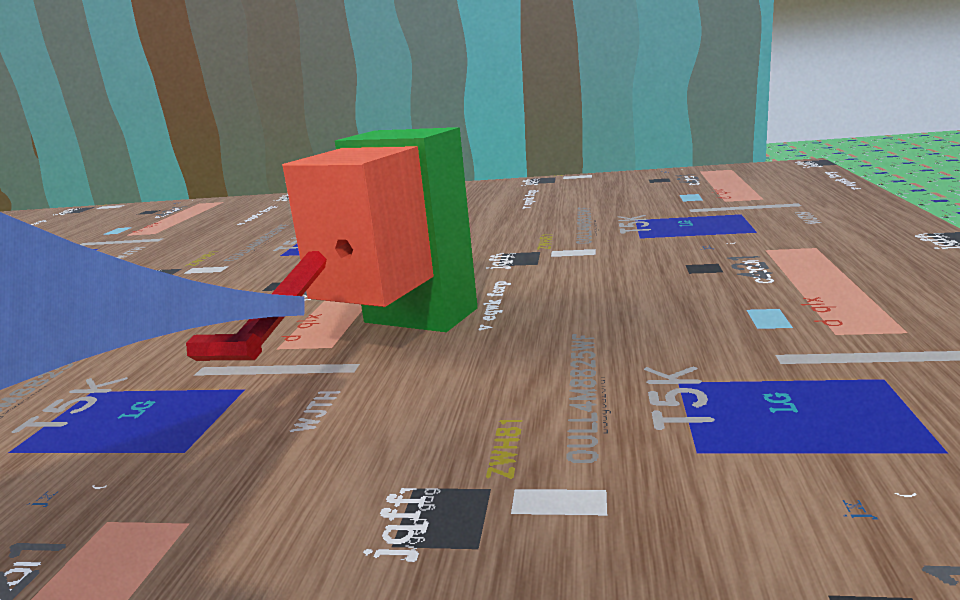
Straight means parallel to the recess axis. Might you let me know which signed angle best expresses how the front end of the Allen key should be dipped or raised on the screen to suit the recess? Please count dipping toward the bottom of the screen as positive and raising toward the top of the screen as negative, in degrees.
+16°
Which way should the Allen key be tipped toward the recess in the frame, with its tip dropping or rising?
dropping
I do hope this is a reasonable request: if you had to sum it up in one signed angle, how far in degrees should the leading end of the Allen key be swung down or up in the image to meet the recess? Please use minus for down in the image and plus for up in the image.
-16°
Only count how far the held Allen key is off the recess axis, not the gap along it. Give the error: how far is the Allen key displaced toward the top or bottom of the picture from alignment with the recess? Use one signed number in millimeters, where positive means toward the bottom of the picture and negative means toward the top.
-0.7 mm
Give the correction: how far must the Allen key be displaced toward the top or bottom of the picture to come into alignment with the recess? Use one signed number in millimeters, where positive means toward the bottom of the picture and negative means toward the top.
+0.7 mm
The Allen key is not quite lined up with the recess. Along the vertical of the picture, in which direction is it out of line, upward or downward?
Upward
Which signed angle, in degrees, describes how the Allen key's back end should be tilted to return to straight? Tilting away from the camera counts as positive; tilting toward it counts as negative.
+5°
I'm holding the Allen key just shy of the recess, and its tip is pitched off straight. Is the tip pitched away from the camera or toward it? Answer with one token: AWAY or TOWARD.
AWAY
